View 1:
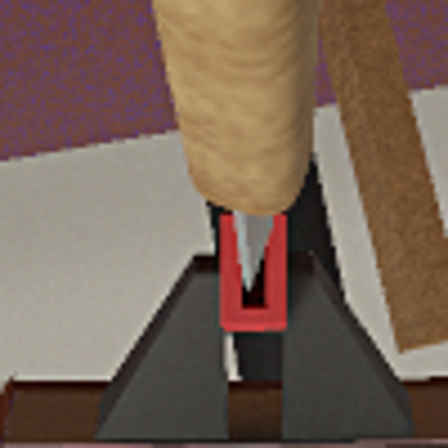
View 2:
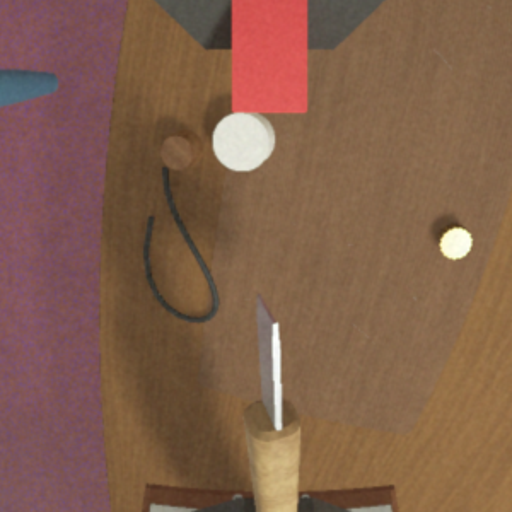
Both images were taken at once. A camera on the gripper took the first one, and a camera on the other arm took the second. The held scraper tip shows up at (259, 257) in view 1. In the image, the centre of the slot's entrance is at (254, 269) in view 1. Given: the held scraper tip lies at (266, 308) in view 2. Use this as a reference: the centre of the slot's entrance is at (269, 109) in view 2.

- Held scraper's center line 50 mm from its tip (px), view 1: (249, 134)
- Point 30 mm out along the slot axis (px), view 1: (254, 254)
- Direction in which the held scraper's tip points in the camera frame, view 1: [0.06, 0.36, 0.93]
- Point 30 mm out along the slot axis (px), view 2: (269, 252)
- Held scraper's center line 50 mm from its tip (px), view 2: (272, 432)
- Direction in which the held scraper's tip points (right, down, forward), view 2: [-0.03, -0.92, -0.39]
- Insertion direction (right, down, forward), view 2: [0.00, -0.98, -0.19]
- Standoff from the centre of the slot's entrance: 42.7 mm
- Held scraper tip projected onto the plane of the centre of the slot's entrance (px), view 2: (266, 110)
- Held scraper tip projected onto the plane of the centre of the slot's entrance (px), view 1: (257, 278)
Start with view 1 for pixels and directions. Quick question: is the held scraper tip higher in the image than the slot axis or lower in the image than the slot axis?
Lower
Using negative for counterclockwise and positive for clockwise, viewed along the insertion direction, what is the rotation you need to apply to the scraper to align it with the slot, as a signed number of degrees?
-19°
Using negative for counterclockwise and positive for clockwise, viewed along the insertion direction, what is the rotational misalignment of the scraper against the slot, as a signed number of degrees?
+19°
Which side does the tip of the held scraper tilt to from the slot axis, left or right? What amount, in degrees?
Right, 2°
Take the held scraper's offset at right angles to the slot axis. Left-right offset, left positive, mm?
-0.7 mm
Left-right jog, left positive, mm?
0.7 mm
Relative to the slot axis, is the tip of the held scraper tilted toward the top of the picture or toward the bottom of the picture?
Down
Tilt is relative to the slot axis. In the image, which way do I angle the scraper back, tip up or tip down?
Tip up
